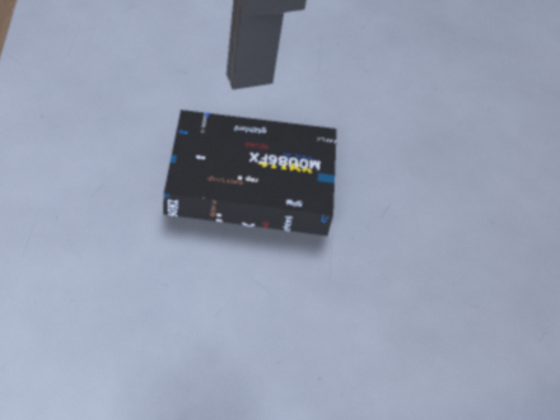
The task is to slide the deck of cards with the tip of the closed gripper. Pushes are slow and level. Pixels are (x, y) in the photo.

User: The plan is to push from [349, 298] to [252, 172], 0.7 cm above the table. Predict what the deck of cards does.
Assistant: It slides, and turns counterclockwise by about 20° (seen from above).
